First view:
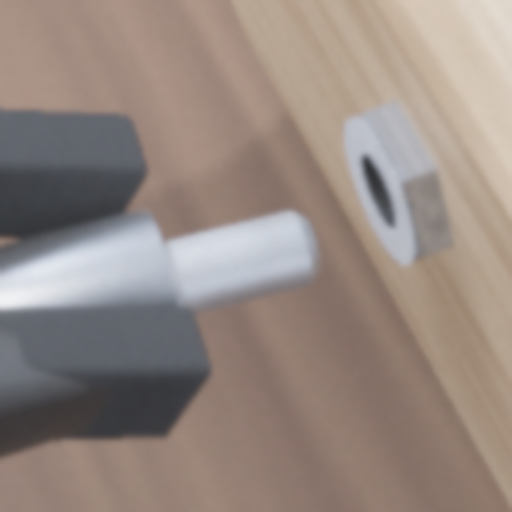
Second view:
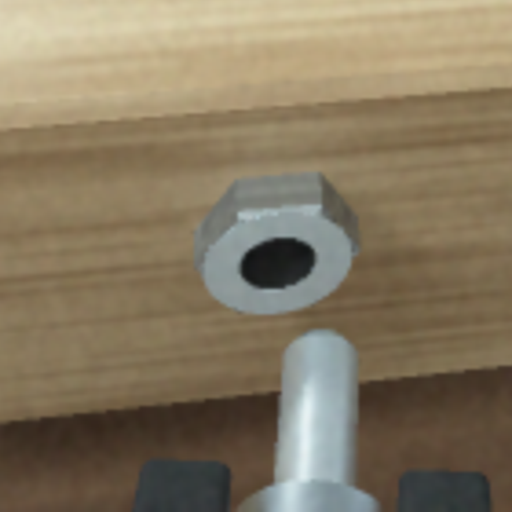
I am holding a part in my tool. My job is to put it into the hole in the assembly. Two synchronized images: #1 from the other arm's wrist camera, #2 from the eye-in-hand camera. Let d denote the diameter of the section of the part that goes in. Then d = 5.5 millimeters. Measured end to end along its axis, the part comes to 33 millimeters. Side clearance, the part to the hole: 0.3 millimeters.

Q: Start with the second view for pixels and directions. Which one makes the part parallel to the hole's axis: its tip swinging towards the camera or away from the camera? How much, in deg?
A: 1° towards

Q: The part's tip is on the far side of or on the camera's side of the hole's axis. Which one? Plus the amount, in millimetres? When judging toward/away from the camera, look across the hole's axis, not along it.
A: 1 mm to the camera's side

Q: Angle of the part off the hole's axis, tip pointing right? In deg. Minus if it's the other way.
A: 8

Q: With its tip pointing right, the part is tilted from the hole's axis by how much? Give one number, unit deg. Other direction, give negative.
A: 8
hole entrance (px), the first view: (378, 191)
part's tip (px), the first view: (311, 245)
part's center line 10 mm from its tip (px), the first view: (178, 279)
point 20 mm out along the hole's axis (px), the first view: (128, 287)
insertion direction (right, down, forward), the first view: [0.92, -0.33, 0.20]
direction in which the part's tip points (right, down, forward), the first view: [0.97, -0.23, 0.12]
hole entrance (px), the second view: (278, 263)
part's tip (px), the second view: (322, 346)
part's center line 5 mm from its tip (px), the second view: (317, 426)
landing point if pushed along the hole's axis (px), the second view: (315, 249)
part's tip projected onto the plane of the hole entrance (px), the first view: (396, 212)

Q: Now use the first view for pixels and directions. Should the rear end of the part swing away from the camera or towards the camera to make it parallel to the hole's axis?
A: towards
